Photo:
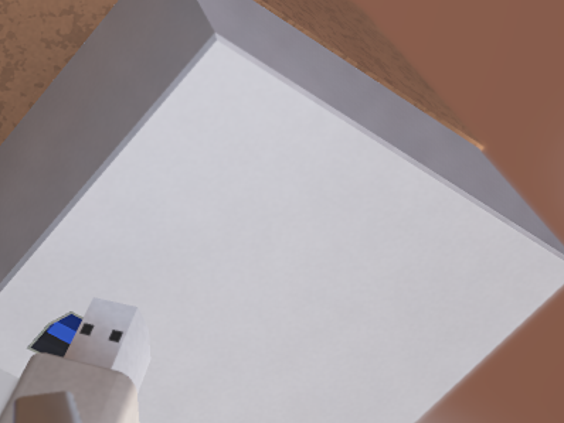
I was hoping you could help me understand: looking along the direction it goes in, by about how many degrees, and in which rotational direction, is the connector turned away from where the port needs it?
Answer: 41.6° counterclockwise
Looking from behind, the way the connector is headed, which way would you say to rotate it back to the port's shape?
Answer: Clockwise.
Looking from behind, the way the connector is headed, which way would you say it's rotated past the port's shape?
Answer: Counterclockwise.
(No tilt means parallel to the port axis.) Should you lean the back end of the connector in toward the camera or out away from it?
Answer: away
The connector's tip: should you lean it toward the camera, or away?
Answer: toward
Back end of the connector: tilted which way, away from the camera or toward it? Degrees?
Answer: Toward the camera, 7.6°
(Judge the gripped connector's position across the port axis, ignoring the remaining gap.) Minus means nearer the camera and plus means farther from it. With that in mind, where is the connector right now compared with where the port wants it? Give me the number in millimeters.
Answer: -9 mm
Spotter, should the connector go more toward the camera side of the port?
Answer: No
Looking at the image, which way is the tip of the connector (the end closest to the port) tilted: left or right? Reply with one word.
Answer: right
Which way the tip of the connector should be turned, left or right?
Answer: It should be turned to the left.
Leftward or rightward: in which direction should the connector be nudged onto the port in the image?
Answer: Leftward
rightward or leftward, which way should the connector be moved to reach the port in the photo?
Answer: leftward
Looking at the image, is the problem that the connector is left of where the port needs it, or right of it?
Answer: It's right of it.
